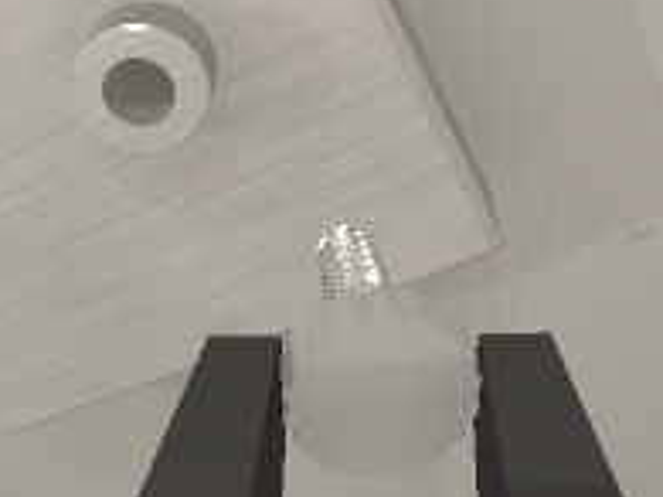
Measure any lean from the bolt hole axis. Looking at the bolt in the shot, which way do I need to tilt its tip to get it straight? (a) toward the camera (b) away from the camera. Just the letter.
a
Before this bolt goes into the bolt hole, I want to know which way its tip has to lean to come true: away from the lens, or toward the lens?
Toward the lens
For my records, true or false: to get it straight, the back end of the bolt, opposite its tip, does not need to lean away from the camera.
False
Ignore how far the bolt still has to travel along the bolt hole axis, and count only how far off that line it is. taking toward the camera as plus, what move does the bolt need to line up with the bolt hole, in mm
+13.9 mm
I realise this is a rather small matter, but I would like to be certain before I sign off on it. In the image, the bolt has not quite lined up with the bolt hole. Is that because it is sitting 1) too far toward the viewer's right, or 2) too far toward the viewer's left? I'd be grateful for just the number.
1
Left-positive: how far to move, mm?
27.8 mm
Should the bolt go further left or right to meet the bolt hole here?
left
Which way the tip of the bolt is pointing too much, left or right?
It points too much to the left.
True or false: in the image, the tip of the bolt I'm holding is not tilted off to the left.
False
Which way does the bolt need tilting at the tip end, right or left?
Right
